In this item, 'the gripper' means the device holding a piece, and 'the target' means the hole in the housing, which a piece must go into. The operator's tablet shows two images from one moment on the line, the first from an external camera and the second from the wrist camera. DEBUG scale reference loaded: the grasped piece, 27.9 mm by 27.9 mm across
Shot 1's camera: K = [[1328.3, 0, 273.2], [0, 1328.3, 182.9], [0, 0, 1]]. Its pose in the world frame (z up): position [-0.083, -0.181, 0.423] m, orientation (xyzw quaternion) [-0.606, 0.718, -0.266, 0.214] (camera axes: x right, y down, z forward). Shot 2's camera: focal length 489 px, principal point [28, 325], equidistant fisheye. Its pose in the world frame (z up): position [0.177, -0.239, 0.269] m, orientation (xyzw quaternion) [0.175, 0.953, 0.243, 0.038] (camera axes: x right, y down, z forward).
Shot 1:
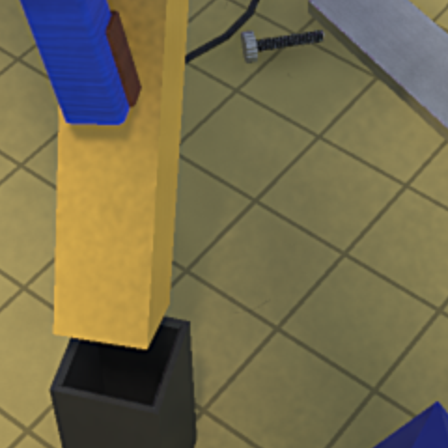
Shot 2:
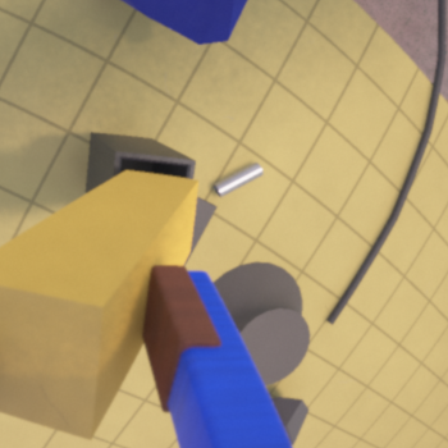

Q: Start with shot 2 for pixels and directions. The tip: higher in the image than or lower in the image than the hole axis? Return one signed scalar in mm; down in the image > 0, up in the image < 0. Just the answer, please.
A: 1
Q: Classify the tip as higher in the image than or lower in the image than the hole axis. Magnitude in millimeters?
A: 1 mm lower
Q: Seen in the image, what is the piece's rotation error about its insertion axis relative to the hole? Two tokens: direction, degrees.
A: anticlockwise 3
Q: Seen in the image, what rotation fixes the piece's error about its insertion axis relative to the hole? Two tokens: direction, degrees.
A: clockwise 3
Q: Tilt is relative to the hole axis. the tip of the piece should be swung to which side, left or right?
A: left
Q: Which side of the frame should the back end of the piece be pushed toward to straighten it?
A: Right
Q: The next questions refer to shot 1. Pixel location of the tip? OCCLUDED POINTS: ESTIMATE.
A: [113, 318]
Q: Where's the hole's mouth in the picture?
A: [121, 354]
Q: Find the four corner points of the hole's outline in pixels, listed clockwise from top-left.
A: [91, 308], [178, 326], [151, 404], [61, 383]
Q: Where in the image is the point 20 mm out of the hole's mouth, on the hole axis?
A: [116, 318]
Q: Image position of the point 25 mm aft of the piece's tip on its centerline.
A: [116, 244]
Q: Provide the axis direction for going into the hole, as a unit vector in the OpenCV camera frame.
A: [-0.01, 0.64, 0.77]
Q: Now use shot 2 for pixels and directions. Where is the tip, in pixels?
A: [159, 210]
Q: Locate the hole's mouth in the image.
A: [151, 196]
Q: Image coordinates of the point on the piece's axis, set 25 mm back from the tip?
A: [143, 227]
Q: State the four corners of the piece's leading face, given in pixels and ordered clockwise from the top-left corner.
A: [126, 170], [198, 180], [190, 251], [121, 238]
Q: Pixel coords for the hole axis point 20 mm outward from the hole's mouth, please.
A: [164, 208]
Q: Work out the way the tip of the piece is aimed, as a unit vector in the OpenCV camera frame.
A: [0.44, -0.44, 0.78]
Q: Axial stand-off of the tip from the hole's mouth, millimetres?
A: 17 mm
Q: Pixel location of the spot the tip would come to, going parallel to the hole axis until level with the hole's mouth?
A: [148, 199]
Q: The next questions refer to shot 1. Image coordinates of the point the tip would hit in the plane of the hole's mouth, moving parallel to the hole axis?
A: [117, 350]
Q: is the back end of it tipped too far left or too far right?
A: right
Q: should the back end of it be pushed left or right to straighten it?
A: left
